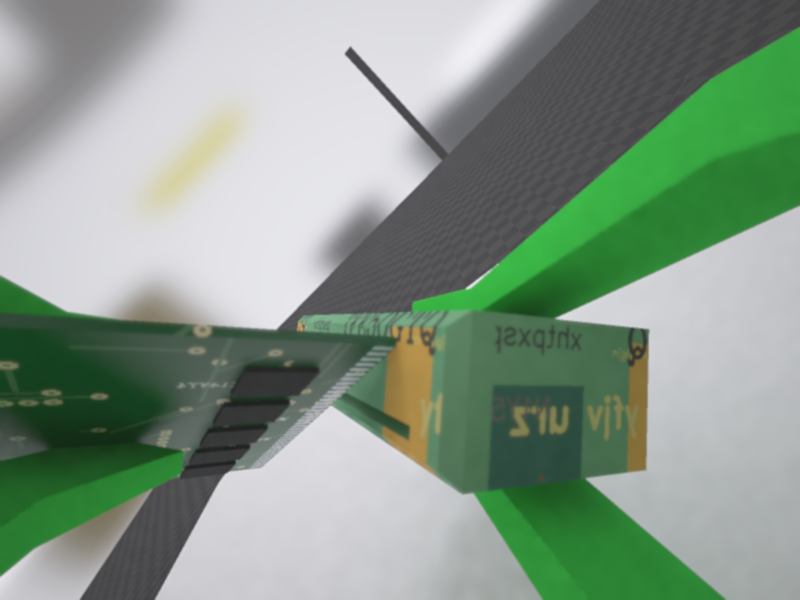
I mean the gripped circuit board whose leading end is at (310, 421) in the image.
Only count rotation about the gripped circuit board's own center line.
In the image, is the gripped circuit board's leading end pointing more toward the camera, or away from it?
away

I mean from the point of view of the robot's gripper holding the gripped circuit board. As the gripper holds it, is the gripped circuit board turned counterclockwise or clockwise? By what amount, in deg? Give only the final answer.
31 degrees counterclockwise

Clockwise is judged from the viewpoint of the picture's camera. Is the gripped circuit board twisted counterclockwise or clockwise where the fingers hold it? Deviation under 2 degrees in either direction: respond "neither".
counterclockwise

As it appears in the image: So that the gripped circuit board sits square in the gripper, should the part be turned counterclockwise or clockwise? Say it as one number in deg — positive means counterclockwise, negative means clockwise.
-31
